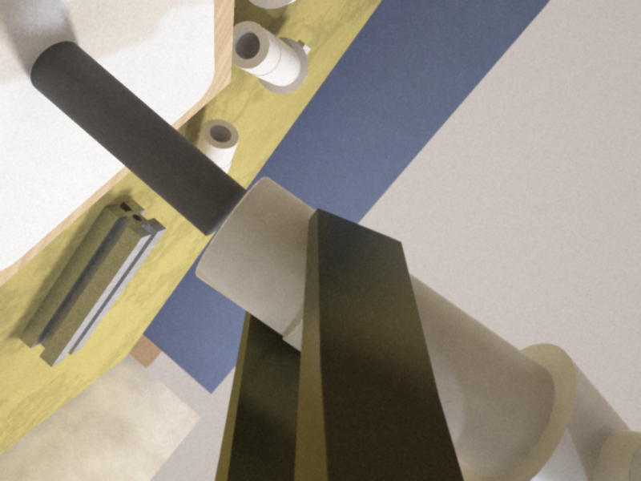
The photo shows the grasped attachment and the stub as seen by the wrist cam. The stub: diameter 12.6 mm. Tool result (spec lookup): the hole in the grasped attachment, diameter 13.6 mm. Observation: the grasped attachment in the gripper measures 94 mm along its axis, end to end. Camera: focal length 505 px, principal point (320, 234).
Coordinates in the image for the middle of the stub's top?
(226, 212)

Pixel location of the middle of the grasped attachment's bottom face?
(231, 225)

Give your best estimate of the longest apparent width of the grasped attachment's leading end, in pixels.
122 px

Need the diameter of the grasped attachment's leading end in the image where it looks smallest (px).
15 px

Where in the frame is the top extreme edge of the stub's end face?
(246, 190)

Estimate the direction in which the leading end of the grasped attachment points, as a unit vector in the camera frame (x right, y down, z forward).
[-0.82, -0.57, -0.03]

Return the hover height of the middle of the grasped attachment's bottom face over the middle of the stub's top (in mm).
3.6 mm

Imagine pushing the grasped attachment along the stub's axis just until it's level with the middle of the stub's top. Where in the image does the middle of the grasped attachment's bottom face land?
(217, 213)

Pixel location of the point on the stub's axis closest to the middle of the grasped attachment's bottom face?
(239, 224)

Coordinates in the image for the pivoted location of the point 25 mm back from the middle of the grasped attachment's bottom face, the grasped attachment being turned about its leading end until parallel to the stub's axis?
(329, 310)

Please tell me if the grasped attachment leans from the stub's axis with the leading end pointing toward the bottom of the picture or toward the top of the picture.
down

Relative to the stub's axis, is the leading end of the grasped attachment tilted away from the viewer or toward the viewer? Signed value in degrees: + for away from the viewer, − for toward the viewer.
-4

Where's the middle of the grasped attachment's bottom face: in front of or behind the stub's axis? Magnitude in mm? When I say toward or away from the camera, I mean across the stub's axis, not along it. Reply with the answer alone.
in front, 5.8 mm
